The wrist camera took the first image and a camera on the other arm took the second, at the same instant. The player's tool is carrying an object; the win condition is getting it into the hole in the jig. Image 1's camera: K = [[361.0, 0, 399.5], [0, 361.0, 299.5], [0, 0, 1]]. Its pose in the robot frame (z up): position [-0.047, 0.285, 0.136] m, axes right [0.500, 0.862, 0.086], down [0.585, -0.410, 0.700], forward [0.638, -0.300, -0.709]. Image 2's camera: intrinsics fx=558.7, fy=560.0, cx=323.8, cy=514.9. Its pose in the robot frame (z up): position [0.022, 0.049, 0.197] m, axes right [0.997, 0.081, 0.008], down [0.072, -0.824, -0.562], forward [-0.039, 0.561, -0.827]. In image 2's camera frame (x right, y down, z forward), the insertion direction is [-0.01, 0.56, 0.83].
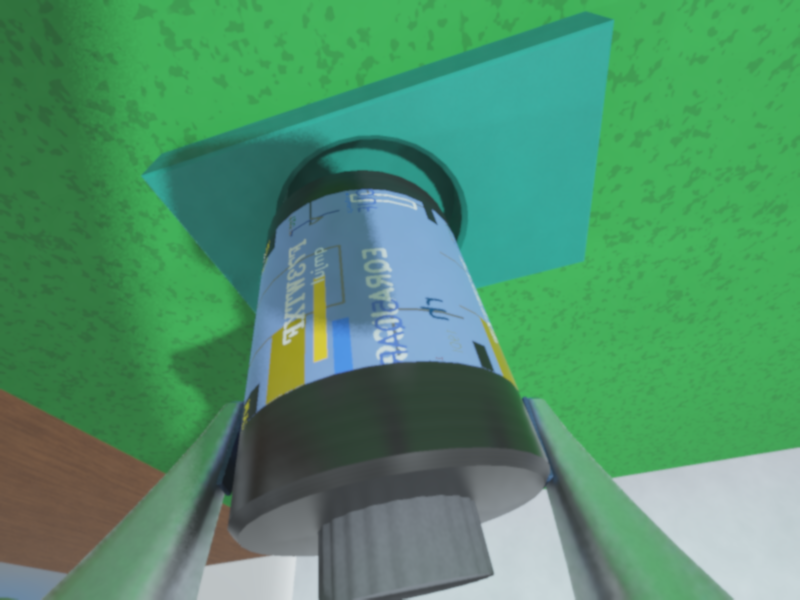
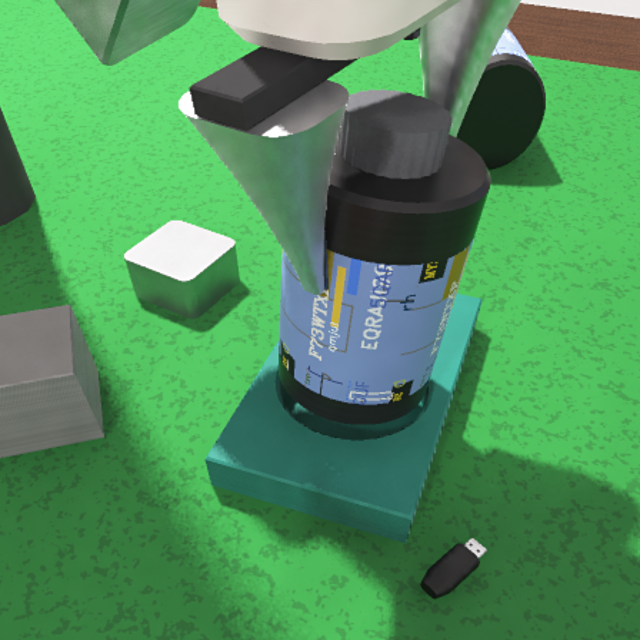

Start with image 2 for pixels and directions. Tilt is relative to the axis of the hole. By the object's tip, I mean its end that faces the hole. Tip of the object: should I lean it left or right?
Right.
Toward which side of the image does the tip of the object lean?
Left
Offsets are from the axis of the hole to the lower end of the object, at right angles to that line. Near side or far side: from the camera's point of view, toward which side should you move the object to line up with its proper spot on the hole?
Far side
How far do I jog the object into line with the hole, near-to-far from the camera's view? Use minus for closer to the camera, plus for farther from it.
+5.6 mm
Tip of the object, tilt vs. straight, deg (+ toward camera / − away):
2°
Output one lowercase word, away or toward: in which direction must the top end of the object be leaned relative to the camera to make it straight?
toward
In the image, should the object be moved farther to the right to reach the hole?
Yes
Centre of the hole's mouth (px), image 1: [374, 232]
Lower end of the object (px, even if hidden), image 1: [361, 250]
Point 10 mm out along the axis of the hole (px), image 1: [375, 248]
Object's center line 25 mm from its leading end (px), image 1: [367, 300]
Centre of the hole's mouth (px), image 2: [354, 380]
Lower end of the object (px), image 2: [352, 374]
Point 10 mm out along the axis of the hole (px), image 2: [355, 363]
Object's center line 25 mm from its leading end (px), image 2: [360, 326]
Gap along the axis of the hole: 8.5 mm
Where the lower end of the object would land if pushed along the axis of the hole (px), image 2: [351, 389]
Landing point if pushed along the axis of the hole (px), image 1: [360, 237]
